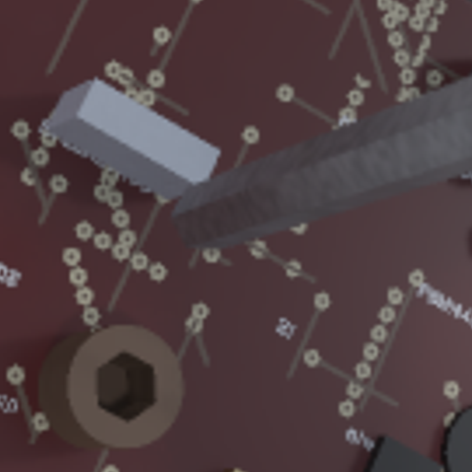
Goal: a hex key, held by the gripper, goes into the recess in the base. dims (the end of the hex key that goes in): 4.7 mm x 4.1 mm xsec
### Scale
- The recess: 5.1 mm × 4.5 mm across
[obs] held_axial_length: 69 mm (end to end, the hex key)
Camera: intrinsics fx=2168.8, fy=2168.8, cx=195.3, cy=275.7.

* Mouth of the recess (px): (126, 386)
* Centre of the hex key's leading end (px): (201, 219)
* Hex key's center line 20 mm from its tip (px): (333, 173)
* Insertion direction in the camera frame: [-0.38, 0.08, 0.92]
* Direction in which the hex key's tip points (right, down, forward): [-0.38, 0.11, 0.92]
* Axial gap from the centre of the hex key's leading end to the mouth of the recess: 10.4 mm
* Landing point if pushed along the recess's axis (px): (145, 234)
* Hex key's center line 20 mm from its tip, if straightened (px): (332, 182)
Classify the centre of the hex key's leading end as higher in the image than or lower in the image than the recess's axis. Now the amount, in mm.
10.3 mm higher
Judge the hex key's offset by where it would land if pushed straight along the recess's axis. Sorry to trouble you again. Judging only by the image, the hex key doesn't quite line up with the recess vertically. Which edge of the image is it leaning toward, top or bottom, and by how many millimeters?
Top, 10.3 mm
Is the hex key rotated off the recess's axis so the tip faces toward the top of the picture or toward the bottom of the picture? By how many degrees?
1.6° down
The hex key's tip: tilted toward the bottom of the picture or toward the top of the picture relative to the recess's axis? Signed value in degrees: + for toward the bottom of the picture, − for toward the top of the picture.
1.6
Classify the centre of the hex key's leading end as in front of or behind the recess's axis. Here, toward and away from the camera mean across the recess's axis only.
Behind
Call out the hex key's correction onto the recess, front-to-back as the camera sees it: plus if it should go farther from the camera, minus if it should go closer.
-3.6 mm
